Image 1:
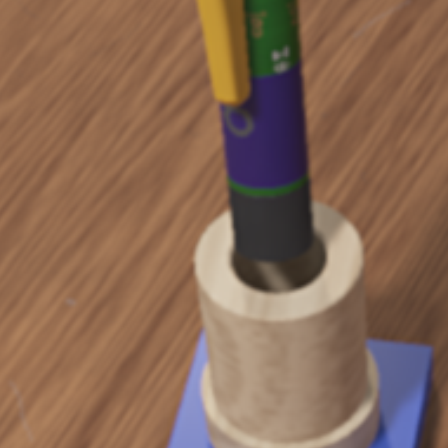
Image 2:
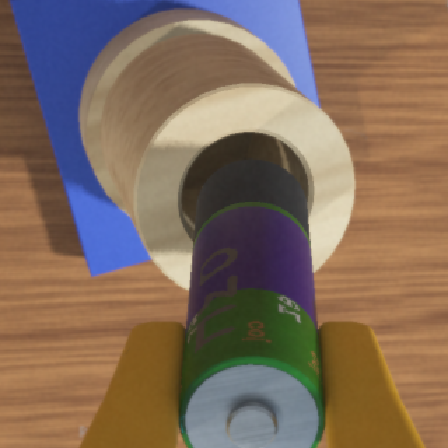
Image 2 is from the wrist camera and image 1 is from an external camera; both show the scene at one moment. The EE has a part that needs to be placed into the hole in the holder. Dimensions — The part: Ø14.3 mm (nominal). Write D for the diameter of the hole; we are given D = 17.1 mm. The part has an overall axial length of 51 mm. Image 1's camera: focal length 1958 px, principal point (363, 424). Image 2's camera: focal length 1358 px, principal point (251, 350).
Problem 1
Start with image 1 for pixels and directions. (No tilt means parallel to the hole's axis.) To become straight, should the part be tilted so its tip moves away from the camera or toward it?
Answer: It should be tilted so its tip moves away from the camera.
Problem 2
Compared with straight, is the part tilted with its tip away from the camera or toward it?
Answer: It's tilted with its tip toward the camera.
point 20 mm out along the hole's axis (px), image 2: (284, 246)
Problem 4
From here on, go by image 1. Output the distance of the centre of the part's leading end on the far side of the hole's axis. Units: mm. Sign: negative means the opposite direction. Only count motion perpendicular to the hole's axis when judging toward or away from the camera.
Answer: 0
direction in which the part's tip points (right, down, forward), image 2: [0.00, -0.50, 0.87]
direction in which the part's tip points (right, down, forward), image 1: [0.04, 0.79, 0.61]
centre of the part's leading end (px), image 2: (252, 209)
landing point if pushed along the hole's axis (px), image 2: (246, 202)
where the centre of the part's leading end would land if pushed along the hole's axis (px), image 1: (275, 254)
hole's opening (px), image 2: (246, 197)
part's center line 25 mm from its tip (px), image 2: (252, 301)
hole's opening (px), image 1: (279, 255)
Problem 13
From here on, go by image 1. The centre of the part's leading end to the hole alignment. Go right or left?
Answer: right
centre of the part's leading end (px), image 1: (274, 241)
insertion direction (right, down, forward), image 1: [0.02, 0.62, 0.79]
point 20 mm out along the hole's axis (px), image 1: (272, 173)
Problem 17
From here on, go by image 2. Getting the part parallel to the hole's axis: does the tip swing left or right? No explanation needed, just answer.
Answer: left
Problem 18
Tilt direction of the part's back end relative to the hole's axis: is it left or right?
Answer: left
